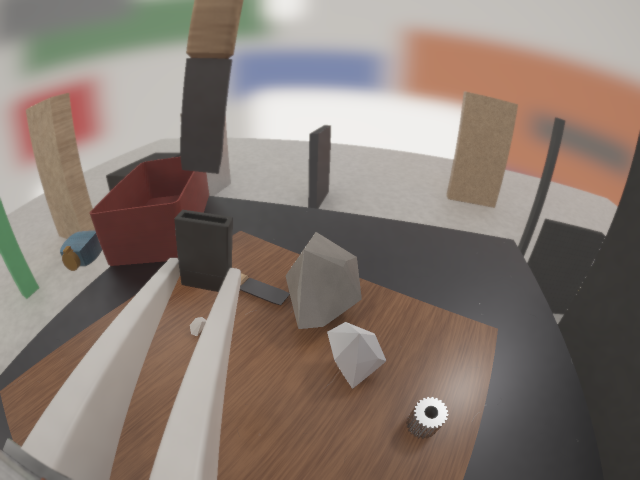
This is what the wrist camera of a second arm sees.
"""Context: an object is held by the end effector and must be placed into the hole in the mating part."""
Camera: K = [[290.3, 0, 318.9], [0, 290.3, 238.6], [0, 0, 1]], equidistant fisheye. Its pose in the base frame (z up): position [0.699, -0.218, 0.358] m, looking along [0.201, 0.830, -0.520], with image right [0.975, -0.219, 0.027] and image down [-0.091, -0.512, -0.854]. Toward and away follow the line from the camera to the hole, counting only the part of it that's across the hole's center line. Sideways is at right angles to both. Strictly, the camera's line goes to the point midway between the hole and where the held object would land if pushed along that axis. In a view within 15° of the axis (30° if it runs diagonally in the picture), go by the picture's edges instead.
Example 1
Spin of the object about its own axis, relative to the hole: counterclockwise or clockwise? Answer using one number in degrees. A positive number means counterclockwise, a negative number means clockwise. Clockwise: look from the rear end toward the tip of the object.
+1

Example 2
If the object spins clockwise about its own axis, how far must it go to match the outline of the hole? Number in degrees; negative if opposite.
+1

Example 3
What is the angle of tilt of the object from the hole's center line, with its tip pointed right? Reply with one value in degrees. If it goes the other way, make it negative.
0

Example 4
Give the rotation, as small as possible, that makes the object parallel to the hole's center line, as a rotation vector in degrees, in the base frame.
[1, 0, 0]

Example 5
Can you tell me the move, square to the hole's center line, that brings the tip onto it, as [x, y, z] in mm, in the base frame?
[1.3, 2.7, -0.1]

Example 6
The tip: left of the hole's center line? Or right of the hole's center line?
Left

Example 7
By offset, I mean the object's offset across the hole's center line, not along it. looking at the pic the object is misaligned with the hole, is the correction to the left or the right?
to the right

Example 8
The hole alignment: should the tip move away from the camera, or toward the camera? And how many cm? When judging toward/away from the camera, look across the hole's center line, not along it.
Away, 0.25 cm

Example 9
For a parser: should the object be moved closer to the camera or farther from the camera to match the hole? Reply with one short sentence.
It should be moved farther from the camera.
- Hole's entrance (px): (203, 217)
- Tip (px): (200, 171)
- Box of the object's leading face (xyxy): [182, 169, 219, 174]
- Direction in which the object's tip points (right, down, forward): [-0.18, 0.85, 0.49]
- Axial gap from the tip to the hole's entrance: 2.43 cm
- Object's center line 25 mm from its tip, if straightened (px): (202, 115)
